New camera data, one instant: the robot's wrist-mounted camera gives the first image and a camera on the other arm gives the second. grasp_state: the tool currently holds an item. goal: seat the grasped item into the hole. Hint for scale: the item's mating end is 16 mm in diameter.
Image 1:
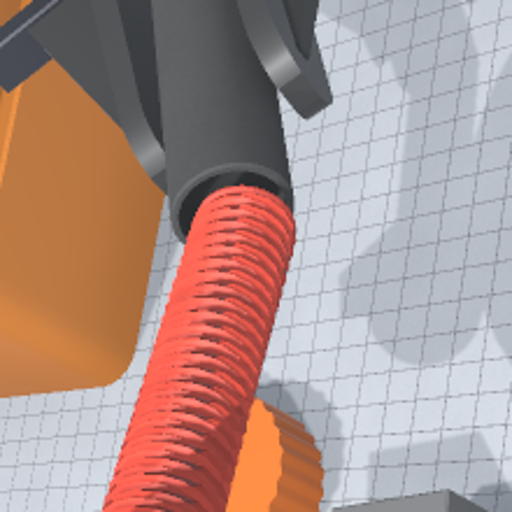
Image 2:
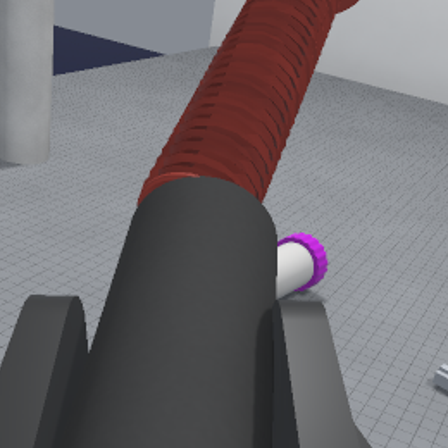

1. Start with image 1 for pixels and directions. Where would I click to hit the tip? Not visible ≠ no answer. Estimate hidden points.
(246, 225)
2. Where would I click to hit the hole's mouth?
(232, 213)
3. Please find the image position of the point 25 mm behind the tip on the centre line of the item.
(212, 340)
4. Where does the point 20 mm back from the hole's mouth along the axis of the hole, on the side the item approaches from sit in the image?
(243, 308)
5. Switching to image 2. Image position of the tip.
(190, 224)
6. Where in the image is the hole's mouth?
(203, 242)
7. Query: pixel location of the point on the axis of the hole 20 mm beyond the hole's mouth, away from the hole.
(215, 169)
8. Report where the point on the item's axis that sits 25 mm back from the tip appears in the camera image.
(240, 117)
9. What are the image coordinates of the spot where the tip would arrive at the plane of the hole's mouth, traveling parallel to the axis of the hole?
(187, 240)
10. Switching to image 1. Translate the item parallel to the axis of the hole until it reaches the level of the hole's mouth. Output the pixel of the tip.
(243, 206)
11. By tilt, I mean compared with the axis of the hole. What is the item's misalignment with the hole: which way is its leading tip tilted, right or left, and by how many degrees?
Right, 15 degrees
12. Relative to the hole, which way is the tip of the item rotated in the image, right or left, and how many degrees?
Right, 15 degrees
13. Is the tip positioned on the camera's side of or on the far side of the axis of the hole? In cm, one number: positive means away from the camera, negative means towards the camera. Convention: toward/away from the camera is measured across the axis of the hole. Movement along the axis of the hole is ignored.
-0.1
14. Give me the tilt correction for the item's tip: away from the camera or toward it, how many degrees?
Toward the camera, 5°
